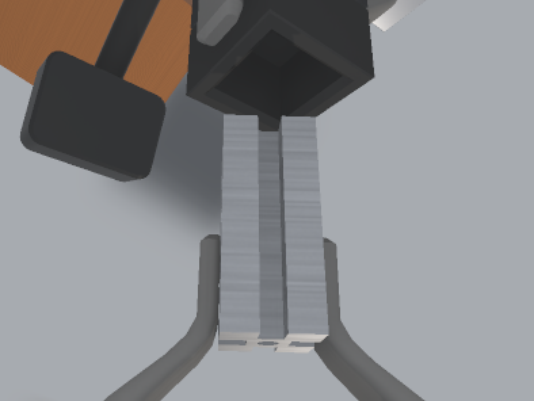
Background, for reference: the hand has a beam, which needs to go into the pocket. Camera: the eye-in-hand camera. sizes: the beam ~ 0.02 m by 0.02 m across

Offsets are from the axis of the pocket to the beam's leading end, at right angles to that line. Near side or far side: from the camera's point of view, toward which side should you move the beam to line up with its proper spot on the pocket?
Near side

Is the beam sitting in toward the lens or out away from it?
out

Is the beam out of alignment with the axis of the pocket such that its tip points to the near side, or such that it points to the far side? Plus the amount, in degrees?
0.6 deg to the far side

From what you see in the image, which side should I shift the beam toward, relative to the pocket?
The right

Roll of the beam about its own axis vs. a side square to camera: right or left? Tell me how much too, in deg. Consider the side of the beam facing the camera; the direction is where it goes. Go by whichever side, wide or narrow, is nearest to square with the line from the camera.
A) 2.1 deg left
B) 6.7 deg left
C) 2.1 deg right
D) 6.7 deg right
D

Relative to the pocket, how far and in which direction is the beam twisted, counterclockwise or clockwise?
It's twisted 33.9° counterclockwise.

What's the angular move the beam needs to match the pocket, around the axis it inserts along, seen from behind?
33.9 degrees clockwise

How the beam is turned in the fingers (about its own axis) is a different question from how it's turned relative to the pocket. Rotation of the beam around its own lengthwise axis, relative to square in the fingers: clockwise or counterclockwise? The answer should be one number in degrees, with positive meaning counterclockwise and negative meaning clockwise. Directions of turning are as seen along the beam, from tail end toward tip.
-0.9

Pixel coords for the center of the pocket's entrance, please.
[277, 88]

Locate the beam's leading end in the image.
[264, 142]

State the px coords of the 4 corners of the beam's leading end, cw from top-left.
[223, 114], [315, 116], [299, 166], [221, 164]

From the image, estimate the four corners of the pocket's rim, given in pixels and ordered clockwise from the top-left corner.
[213, 93], [272, 38], [343, 81], [280, 126]

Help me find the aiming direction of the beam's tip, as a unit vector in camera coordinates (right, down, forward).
[0.02, -0.94, 0.35]

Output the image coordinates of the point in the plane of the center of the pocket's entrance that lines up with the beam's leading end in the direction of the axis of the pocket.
[264, 96]

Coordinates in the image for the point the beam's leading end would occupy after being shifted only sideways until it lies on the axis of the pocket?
[277, 134]

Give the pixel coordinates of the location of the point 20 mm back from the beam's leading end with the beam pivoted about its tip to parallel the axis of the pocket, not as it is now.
[264, 218]

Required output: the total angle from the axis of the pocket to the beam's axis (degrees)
0.9
